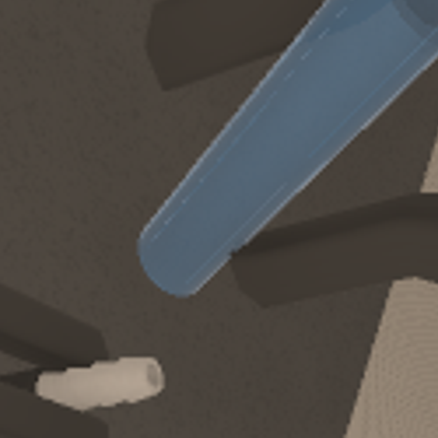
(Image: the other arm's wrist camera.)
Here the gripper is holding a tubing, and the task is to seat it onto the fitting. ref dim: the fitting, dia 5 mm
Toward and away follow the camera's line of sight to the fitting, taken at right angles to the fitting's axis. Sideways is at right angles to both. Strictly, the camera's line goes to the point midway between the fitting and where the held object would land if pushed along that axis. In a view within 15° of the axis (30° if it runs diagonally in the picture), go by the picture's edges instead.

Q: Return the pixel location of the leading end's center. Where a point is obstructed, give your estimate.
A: (171, 260)
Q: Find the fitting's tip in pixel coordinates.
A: (153, 375)
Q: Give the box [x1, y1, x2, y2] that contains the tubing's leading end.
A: [137, 222, 203, 297]
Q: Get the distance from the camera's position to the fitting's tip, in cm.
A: 10.2 cm
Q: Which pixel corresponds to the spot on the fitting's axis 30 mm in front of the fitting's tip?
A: (400, 329)
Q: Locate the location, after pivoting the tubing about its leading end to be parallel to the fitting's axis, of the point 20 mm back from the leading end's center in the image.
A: (342, 216)
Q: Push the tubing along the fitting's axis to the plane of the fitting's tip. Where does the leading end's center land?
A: (130, 270)
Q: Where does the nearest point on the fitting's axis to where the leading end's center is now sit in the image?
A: (192, 368)
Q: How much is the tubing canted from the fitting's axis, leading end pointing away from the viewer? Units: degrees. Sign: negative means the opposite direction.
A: 27
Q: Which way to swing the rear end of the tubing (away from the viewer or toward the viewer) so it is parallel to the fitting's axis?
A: Away
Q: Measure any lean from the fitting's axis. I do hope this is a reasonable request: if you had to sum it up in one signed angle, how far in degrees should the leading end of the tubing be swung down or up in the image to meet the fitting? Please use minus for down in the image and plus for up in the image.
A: +16°
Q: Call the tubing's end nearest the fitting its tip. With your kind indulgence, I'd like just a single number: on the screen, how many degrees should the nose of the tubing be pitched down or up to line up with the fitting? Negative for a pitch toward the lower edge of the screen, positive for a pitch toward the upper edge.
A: +16°
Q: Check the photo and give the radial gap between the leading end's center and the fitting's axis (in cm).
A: 1.10
